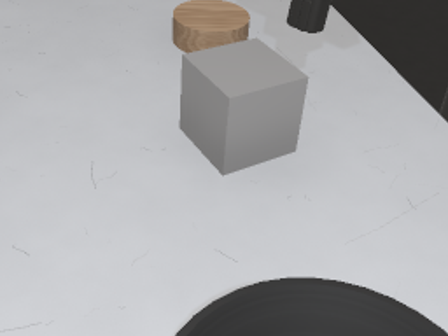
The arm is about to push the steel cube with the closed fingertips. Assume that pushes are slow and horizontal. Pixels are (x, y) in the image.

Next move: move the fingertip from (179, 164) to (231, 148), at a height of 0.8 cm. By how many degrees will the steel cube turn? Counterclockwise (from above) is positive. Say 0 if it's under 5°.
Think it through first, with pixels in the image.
In the image, it goes mostly right.
The center of mass is at (240, 104). Projected to the push's height, it's at (237, 129).
The push's line passes below the center of mass.
Pushing right, below the center of mass, turns it counterclockwise.
Answer: 15
